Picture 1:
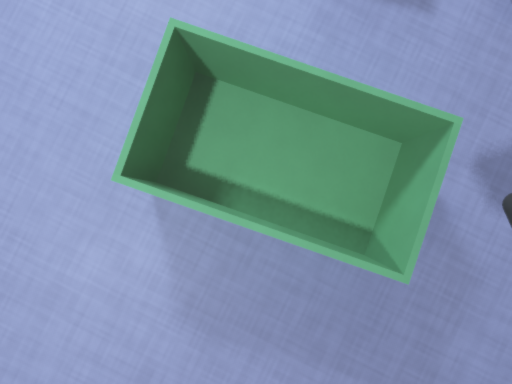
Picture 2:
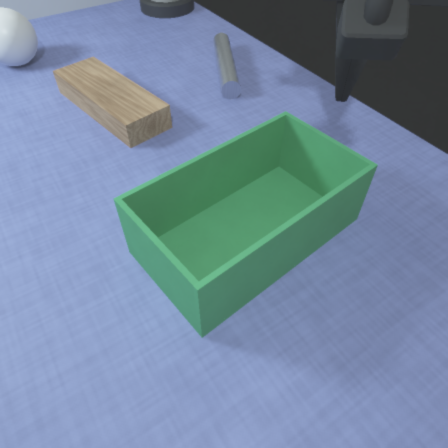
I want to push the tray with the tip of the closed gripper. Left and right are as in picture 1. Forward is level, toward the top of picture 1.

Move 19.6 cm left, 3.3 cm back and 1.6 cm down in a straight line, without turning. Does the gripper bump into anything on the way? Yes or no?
Yes
